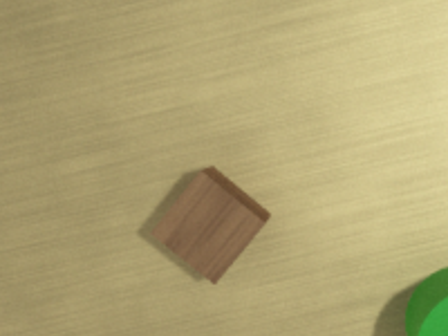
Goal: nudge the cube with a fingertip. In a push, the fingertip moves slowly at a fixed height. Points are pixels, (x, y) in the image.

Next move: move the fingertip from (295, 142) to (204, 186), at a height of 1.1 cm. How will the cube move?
It slides, and turns counterclockwise by about 35° (seen from above).
